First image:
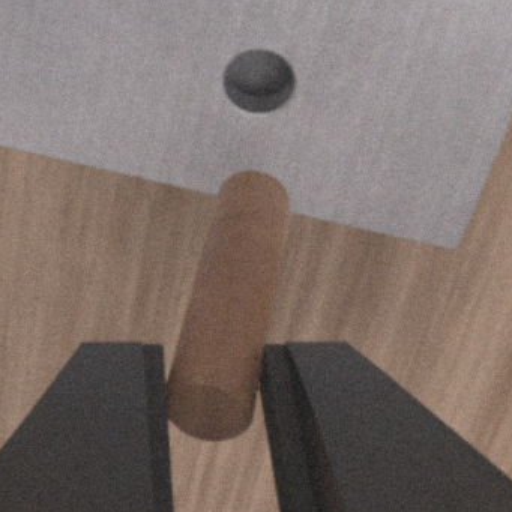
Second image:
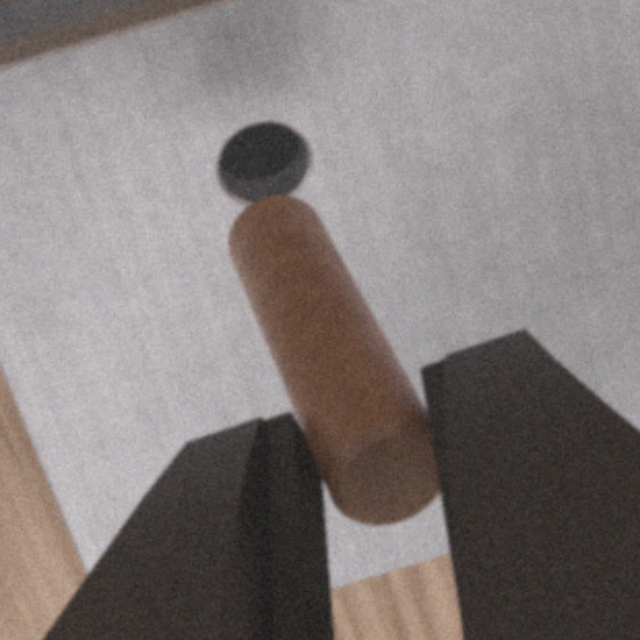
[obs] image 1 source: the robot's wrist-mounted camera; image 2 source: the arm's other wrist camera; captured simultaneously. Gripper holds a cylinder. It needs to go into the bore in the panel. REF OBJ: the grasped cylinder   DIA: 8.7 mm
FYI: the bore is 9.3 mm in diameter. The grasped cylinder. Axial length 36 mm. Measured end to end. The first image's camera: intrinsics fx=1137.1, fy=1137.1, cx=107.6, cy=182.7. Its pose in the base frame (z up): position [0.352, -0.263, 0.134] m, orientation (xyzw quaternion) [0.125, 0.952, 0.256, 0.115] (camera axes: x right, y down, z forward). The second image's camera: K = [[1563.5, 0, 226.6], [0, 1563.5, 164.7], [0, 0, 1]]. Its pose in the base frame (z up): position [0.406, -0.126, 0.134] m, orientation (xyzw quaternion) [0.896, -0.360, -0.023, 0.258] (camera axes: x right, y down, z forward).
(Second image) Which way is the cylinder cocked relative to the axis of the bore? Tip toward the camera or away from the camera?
away
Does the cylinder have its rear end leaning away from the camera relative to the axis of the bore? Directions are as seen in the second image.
no
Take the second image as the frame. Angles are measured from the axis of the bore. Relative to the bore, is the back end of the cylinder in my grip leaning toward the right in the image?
Yes
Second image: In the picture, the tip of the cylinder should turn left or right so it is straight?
right
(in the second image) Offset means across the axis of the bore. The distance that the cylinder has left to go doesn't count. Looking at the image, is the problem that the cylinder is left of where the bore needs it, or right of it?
It's left of it.
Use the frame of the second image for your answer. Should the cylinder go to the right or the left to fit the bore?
It should go to the right.
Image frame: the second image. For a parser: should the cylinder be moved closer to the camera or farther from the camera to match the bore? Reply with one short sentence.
It should be moved farther from the camera.
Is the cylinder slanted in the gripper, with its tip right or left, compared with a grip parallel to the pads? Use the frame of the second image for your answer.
left
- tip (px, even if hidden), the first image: [254, 197]
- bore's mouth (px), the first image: [258, 83]
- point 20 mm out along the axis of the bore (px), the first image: [251, 159]
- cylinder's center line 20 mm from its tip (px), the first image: [230, 303]
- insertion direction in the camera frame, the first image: [0.15, -0.52, 0.84]
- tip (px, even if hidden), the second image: [273, 235]
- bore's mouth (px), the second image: [264, 165]
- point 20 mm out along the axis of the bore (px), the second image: [301, 271]
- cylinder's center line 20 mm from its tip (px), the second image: [331, 354]
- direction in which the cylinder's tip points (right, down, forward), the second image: [-0.19, -0.42, 0.89]
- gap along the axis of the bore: 20 mm
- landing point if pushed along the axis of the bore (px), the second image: [238, 129]
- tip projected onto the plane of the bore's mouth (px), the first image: [261, 117]
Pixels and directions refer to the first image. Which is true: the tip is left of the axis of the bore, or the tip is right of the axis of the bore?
right
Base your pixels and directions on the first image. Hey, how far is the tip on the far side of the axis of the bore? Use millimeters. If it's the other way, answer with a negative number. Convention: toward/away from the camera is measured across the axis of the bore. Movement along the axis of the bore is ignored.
5
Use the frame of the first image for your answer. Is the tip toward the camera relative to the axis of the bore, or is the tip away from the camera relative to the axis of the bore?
away
